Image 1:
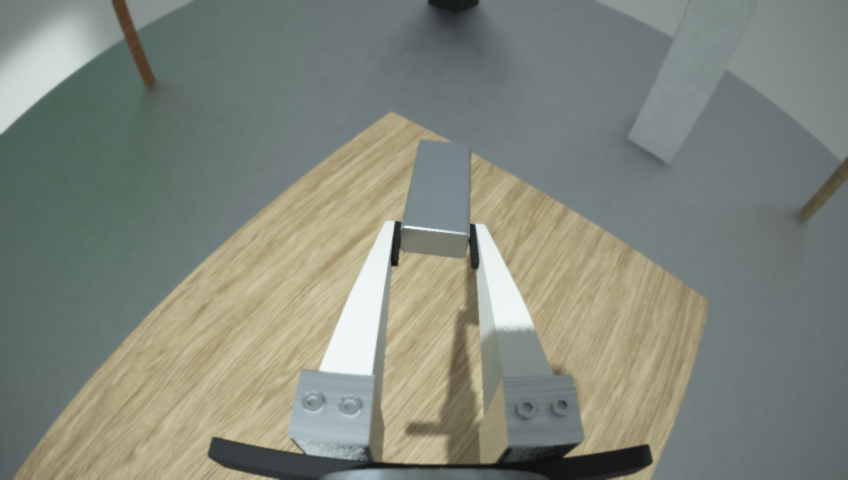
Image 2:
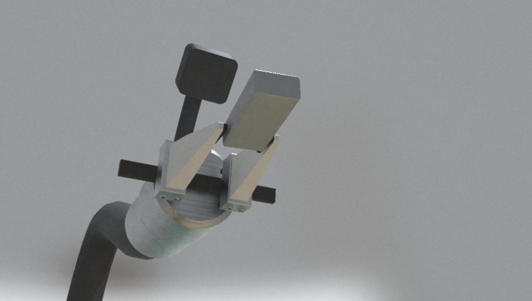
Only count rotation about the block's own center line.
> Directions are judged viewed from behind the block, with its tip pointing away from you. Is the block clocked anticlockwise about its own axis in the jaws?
No

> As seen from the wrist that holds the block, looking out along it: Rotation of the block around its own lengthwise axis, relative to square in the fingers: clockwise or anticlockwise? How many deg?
2 degrees clockwise

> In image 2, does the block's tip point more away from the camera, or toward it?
Toward
